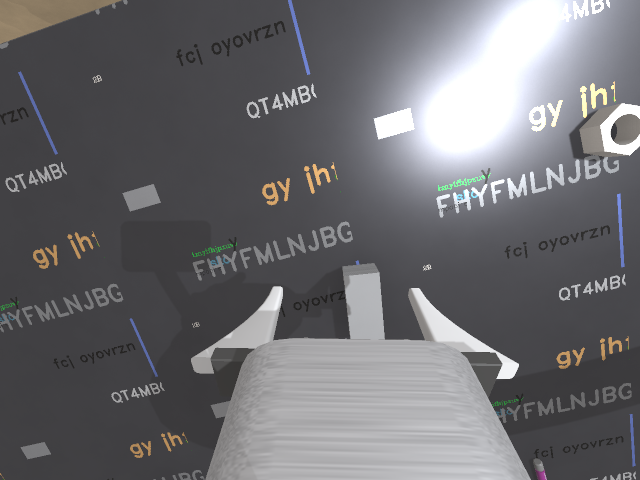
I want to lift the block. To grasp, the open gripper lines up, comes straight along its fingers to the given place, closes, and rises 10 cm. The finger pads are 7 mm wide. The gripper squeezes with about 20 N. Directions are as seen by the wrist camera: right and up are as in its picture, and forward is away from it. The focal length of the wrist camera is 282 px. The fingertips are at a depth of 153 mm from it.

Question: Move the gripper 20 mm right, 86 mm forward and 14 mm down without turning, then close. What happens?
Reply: It's held firmly, and lifts cleanly.

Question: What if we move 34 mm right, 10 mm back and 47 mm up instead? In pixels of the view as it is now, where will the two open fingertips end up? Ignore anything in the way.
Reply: (347, 202) and (483, 203)

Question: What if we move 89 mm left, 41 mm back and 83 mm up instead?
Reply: (47, 101) and (214, 100)

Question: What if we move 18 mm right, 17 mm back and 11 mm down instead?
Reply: (316, 320) and (458, 322)

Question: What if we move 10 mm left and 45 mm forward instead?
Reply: (276, 279) and (373, 280)

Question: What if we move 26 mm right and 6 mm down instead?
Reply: (330, 301) and (456, 302)

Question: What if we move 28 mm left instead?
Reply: (232, 290) and (357, 292)

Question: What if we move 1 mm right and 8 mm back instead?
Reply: (283, 293) and (416, 295)

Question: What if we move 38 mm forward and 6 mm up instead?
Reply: (289, 271) and (390, 272)
